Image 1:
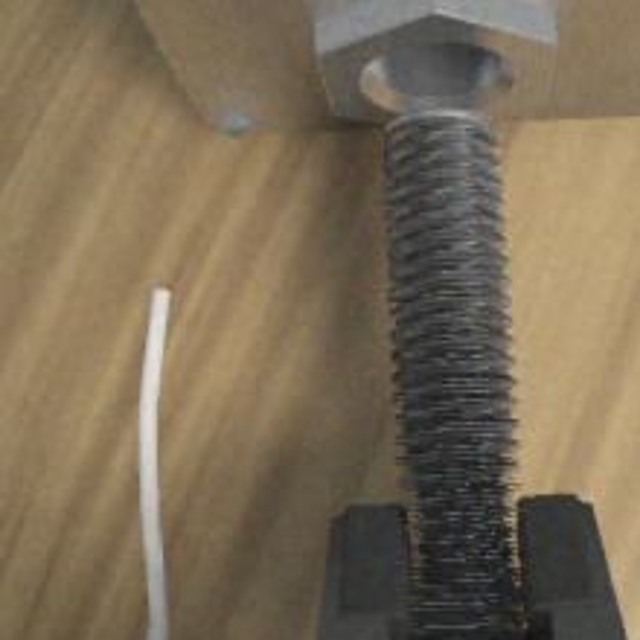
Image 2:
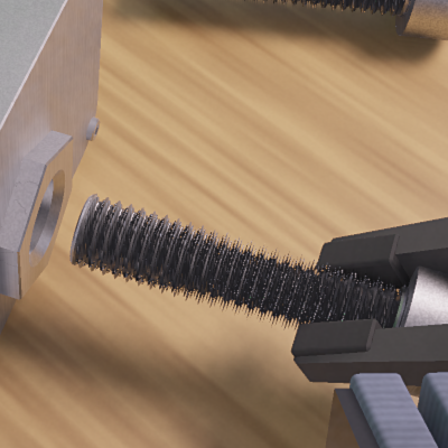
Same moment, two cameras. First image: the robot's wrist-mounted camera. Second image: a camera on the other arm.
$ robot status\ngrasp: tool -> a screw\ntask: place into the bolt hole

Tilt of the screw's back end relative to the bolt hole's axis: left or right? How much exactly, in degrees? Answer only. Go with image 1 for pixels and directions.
0 deg
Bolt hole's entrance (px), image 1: (437, 81)
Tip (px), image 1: (440, 131)
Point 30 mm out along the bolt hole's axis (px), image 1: (448, 295)
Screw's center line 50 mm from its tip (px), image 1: (462, 518)
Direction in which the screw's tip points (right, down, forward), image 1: [-0.07, -0.94, 0.34]
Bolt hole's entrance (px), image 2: (47, 218)
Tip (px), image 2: (81, 228)
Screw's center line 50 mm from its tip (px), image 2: (317, 300)
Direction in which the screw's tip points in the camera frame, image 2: [-0.93, -0.30, 0.20]
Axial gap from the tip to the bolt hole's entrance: 8 mm
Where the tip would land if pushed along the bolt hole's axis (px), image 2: (47, 218)
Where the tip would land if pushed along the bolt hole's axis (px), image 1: (438, 81)
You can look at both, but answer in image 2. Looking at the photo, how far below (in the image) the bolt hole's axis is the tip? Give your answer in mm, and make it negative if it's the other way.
0
